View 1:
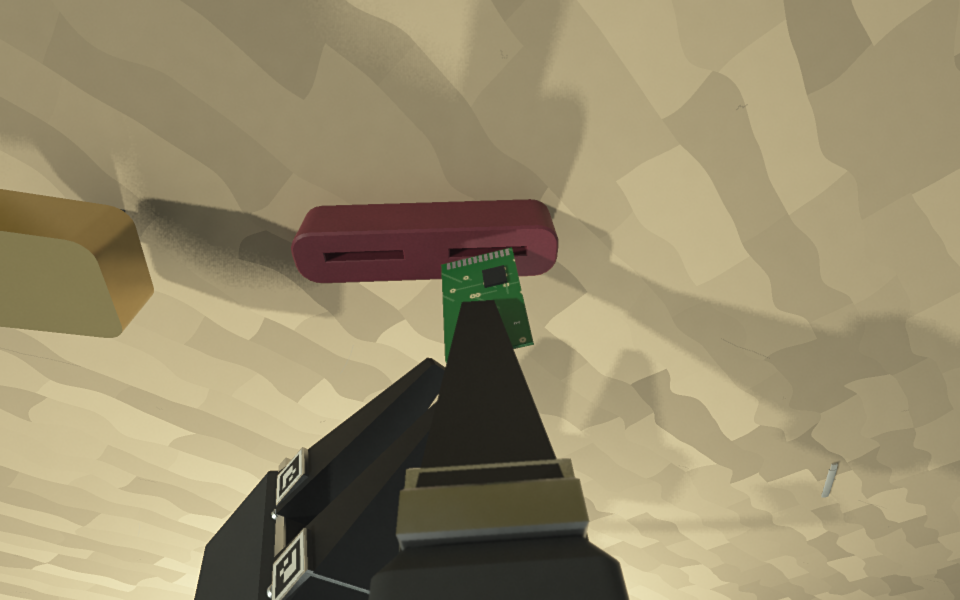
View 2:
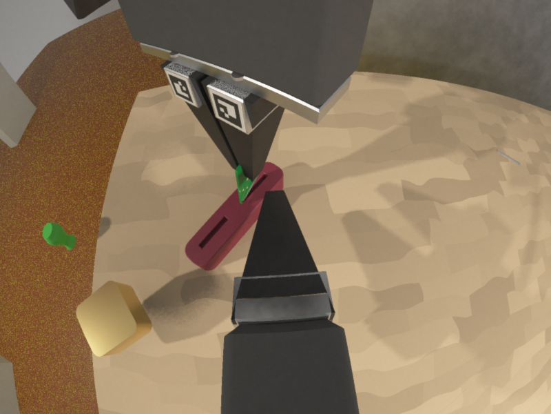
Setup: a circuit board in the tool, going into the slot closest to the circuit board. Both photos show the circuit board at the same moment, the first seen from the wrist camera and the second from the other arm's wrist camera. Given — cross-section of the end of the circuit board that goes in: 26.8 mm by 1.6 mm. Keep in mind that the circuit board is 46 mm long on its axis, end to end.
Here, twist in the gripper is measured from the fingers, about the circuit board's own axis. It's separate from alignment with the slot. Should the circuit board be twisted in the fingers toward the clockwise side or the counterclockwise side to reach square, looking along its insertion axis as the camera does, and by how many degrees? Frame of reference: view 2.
the clockwise side, 11.0 degrees
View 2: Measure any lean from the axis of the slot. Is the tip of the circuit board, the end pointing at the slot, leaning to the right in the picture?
No
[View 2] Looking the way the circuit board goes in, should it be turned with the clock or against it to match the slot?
With it
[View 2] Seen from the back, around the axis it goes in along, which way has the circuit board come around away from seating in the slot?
Counterclockwise
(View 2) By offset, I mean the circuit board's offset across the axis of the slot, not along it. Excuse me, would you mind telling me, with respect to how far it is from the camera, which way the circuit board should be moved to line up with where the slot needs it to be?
Farther from the camera
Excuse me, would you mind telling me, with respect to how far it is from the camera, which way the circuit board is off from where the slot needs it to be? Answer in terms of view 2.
Too near the camera
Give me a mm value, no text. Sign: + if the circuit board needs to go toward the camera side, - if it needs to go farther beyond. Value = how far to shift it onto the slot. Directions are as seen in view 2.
-2.6
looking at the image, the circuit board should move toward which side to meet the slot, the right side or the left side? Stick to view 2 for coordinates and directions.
the right side
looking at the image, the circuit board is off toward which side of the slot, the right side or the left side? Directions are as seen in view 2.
the left side
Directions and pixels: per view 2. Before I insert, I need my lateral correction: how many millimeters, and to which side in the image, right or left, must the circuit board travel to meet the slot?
3.6 mm, right
